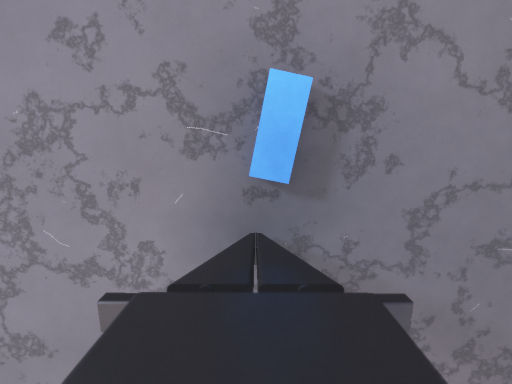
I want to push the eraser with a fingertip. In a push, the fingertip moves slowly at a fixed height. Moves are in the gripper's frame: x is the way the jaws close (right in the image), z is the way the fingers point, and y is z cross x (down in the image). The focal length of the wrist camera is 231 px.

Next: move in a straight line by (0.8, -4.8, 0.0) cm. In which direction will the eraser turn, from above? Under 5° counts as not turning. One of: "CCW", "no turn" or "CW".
no turn

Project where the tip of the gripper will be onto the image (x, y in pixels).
(269, 165)

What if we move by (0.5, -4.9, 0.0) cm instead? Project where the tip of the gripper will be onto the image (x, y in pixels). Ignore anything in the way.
(264, 162)

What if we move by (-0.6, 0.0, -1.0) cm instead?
(245, 246)

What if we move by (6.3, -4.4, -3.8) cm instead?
(396, 180)

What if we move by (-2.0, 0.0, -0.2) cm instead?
(224, 240)
